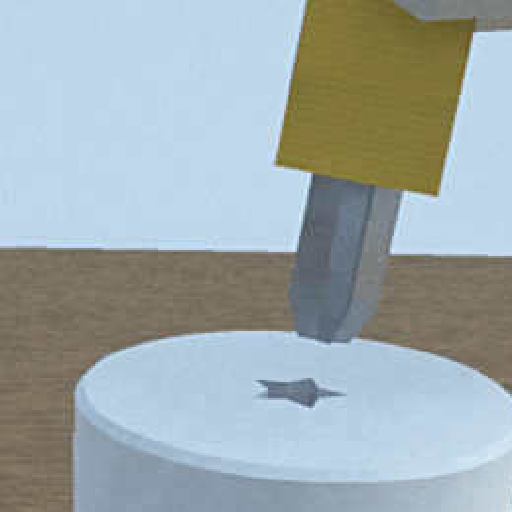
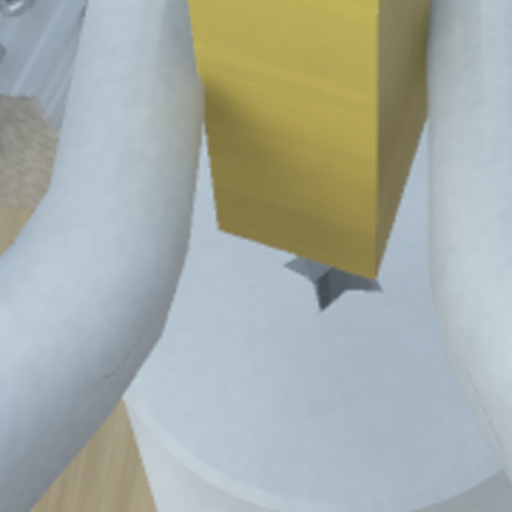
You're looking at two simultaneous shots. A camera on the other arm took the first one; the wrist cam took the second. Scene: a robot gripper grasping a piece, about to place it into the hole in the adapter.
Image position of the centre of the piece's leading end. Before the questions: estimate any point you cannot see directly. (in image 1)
(320,338)

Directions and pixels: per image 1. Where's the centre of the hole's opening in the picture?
(295,391)

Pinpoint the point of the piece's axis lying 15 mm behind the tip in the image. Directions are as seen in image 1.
(358,153)

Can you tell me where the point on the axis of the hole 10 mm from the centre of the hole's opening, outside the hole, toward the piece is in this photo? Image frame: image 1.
(304,272)

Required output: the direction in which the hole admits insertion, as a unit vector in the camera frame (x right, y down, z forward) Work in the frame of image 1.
[-0.05, 0.95, 0.32]

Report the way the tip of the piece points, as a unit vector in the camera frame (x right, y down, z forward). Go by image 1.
[-0.18, 0.96, 0.23]

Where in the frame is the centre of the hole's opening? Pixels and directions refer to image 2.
(337,263)

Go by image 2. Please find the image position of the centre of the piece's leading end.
(328,249)

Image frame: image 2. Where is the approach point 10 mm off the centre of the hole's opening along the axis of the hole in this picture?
(327,188)

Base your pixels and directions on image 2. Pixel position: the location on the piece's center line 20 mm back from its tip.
(323,123)

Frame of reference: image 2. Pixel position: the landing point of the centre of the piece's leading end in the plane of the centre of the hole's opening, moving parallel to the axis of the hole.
(332,283)

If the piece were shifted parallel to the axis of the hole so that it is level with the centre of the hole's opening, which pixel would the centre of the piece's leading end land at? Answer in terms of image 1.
(316,392)

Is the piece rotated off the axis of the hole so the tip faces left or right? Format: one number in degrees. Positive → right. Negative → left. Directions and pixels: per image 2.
-2

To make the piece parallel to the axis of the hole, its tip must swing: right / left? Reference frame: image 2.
right

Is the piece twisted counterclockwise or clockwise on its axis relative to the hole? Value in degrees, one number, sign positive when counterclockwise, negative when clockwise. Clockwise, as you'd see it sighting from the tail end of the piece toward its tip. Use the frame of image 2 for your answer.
-1

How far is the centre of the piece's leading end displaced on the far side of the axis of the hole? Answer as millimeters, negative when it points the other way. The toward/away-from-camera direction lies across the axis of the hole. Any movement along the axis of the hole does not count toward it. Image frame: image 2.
-1.6

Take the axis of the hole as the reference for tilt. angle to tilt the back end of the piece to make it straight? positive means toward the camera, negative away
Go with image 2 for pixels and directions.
-9°

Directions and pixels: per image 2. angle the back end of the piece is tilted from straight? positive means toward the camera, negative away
+9°

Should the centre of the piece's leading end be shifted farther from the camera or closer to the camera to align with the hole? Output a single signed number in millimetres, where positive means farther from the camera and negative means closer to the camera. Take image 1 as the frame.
-0.2
